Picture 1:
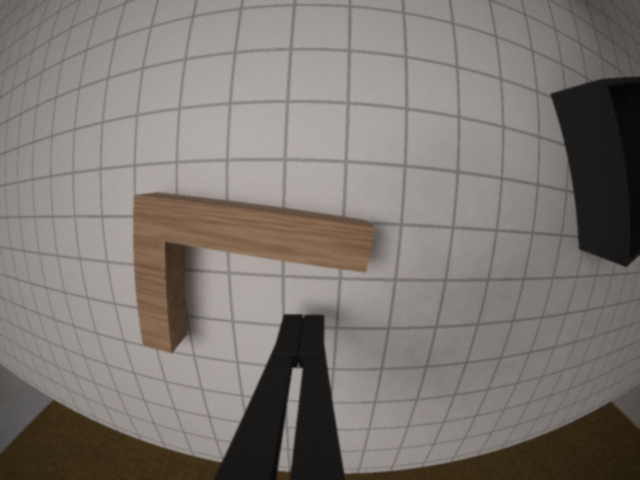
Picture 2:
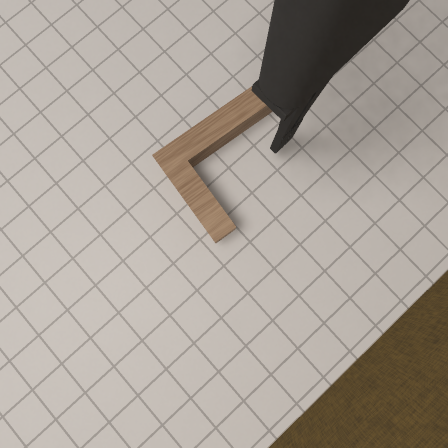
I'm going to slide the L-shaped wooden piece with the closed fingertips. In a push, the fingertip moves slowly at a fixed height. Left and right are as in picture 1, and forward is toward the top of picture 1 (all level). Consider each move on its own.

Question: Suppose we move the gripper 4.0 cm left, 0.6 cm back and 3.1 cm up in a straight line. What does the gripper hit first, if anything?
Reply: Nothing

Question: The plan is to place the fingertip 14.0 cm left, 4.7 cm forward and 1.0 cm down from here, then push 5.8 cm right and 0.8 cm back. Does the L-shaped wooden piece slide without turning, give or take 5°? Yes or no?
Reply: Yes

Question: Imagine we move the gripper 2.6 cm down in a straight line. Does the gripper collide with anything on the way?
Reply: Yes.

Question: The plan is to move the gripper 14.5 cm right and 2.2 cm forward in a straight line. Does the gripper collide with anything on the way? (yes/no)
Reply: no

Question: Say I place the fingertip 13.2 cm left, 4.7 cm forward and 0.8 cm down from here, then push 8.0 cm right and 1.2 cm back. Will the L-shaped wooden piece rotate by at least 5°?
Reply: No
